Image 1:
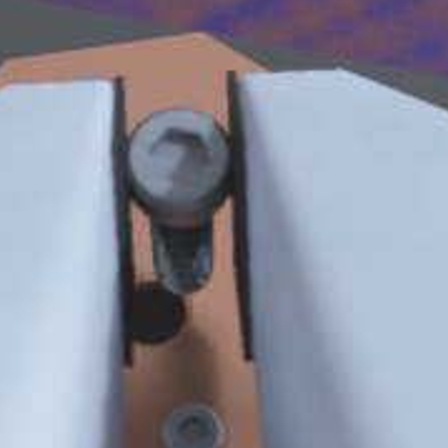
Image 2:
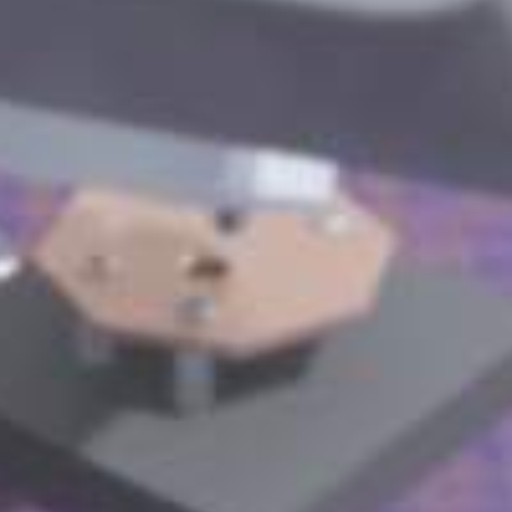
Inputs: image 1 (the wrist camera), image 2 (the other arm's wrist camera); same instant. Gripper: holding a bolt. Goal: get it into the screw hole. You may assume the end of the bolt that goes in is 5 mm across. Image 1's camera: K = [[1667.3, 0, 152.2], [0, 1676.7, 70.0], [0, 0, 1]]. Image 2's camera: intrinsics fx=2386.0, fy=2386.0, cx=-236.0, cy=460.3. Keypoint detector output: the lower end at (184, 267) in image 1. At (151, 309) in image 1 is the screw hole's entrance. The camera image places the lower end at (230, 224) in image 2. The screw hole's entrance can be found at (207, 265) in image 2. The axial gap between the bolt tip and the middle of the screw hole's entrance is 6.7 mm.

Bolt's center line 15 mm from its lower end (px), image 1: (180, 200)
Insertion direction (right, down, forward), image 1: [0.04, 0.54, 0.84]
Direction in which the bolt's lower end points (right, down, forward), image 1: [0.03, 0.43, 0.90]
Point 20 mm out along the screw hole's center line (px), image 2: (211, 133)
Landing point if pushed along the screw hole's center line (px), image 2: (229, 268)
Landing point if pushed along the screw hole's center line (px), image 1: (185, 302)
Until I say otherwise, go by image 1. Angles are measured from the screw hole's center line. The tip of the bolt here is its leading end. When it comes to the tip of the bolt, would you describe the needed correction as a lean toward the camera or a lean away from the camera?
Toward
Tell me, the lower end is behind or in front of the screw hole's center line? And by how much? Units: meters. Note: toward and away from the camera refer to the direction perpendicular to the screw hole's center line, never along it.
0.0004 m behind
